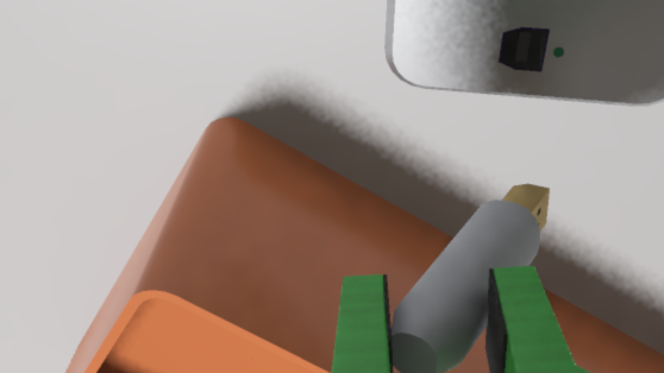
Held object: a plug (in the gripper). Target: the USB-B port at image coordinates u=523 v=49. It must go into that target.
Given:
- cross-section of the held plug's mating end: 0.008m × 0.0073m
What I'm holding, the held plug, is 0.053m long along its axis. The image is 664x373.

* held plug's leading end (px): (530, 201)
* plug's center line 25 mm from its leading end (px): (480, 266)
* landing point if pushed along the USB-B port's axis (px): (531, 142)
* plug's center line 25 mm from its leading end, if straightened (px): (528, 290)
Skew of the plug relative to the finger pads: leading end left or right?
right
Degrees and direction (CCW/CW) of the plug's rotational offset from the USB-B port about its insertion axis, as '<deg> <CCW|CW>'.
6 CCW
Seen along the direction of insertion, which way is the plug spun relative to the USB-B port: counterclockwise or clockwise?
It's spun counterclockwise.
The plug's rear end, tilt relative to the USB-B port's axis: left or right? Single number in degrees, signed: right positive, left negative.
-20
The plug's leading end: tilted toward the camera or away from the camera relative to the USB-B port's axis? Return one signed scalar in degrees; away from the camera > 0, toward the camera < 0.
10
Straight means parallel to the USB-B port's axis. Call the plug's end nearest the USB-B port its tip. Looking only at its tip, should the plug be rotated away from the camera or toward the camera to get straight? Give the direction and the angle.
Toward the camera, 10°
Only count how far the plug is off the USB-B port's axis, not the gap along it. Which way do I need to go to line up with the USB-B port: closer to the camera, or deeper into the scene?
Closer to the camera.
